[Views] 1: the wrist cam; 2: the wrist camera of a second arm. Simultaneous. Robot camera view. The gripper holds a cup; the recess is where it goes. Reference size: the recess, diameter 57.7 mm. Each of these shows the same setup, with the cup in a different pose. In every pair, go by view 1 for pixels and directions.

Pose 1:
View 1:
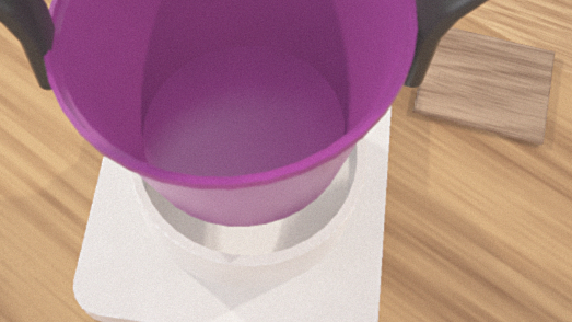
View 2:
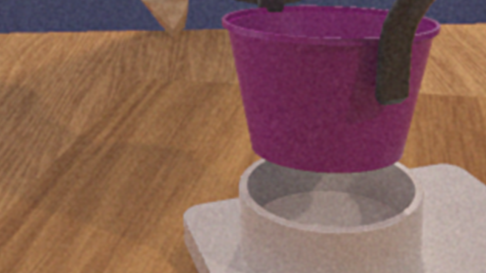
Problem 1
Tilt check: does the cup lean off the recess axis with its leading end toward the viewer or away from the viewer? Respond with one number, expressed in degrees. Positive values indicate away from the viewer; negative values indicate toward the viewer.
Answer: -4
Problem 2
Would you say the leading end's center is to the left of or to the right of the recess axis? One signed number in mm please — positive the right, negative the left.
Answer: -1
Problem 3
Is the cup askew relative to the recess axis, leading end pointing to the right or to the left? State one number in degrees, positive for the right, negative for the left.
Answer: 5
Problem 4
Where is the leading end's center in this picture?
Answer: [243, 129]

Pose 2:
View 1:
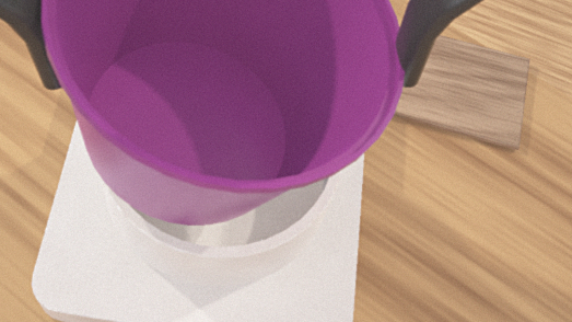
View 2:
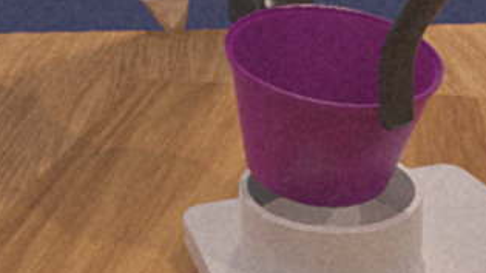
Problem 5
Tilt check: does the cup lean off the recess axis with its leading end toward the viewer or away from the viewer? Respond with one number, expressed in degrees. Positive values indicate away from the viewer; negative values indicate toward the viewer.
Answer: -1
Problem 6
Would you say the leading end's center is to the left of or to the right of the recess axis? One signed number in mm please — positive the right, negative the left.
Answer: -8
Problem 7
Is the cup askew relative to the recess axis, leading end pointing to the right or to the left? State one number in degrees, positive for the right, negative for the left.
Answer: -11
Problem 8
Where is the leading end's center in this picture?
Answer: [188, 127]

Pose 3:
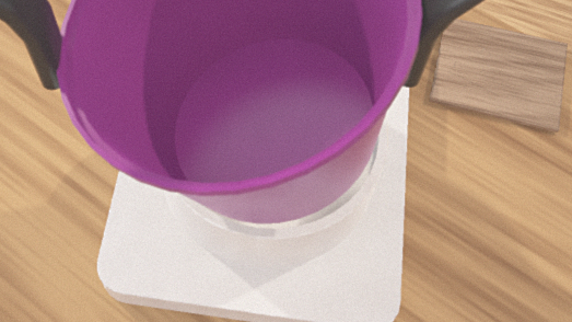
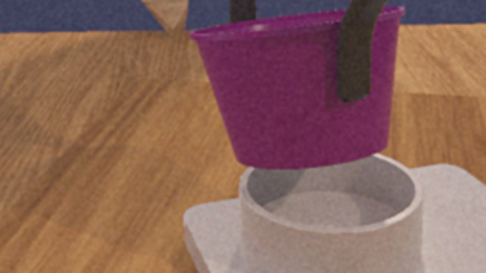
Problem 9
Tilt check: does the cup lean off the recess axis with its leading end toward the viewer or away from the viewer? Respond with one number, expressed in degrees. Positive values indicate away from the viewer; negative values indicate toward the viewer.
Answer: 2
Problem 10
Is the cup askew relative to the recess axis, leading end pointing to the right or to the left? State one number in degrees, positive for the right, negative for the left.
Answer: 13
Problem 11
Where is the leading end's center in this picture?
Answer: [271, 125]
